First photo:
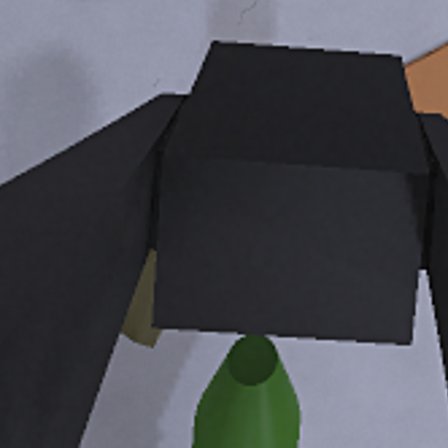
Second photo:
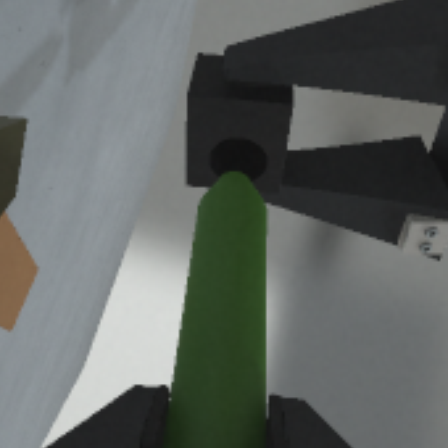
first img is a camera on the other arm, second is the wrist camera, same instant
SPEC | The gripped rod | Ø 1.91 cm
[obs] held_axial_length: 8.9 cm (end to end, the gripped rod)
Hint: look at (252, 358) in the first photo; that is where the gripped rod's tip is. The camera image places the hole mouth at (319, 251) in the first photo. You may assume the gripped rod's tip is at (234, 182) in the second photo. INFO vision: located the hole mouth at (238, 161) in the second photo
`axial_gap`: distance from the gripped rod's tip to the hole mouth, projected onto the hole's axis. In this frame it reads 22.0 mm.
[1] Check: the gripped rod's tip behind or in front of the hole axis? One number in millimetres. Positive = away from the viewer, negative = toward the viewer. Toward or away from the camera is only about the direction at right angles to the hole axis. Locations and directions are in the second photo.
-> -10.3

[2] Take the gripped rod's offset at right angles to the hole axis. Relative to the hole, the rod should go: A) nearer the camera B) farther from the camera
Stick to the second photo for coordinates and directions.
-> B

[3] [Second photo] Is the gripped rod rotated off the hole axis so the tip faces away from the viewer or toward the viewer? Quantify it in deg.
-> 0°

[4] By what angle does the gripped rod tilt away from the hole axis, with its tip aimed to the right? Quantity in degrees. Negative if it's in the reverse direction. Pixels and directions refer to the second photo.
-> -1
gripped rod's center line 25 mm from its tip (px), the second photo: (229, 249)
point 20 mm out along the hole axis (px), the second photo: (234, 203)
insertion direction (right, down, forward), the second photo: [0.04, -0.58, 0.81]
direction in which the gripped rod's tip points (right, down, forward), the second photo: [0.03, -0.58, 0.81]
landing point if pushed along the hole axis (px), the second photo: (239, 137)
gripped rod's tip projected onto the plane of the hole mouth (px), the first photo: (262, 245)

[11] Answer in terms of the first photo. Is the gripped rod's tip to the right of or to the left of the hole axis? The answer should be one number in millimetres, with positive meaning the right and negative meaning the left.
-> -10.3

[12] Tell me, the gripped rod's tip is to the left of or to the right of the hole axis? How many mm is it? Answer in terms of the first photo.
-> 10.3 mm left

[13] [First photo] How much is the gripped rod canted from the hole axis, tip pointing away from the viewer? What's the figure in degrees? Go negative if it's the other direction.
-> 1
